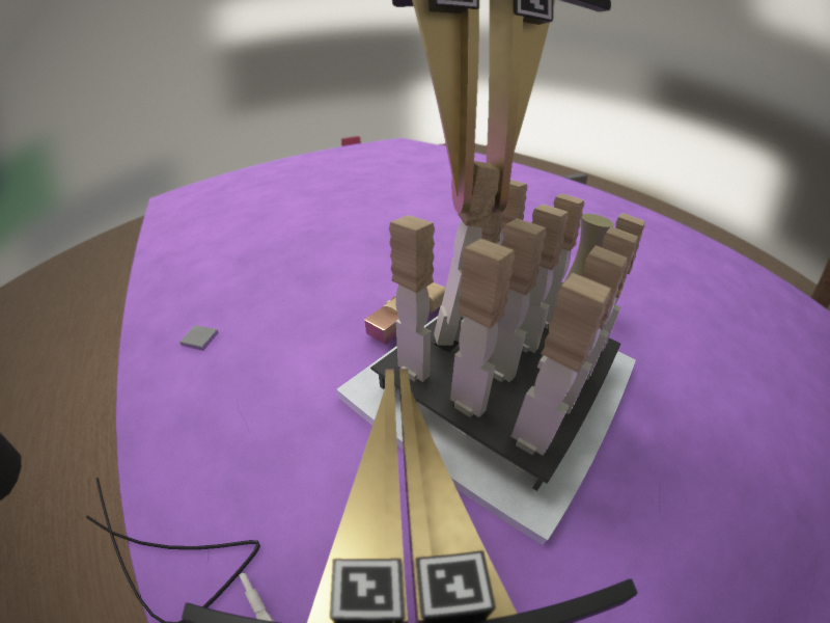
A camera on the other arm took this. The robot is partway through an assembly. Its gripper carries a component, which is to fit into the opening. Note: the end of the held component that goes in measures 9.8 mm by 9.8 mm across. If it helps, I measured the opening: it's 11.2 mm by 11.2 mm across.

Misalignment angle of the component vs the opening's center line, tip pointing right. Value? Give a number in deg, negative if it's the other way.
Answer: -9

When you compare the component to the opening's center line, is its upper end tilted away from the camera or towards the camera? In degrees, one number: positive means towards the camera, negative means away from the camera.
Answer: -2

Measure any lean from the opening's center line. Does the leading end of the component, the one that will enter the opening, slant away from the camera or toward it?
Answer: toward

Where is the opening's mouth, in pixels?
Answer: (447, 343)

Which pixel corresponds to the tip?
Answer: (443, 339)

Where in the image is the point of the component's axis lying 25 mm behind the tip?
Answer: (451, 306)

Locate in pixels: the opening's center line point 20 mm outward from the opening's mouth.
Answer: (448, 317)

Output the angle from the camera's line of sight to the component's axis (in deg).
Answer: 51

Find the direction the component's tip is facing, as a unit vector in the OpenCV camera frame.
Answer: [-0.14, 0.80, 0.58]

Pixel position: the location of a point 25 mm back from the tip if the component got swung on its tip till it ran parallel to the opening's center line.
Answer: (445, 306)

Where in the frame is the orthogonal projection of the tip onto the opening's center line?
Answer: (447, 341)

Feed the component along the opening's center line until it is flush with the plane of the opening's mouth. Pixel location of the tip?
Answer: (443, 342)

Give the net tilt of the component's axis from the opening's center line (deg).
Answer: 9
